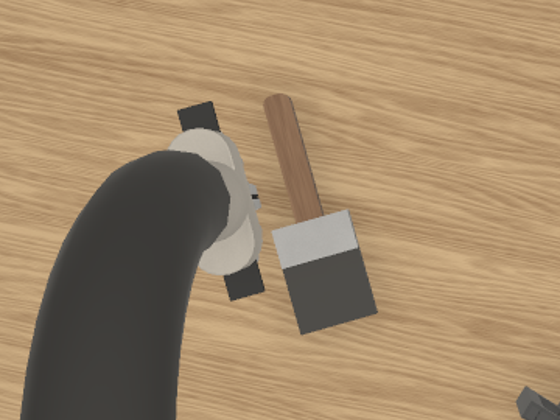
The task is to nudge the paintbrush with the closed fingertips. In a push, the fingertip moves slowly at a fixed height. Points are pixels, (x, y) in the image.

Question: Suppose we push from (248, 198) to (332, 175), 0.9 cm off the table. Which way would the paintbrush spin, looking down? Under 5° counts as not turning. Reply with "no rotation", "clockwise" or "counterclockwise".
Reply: clockwise
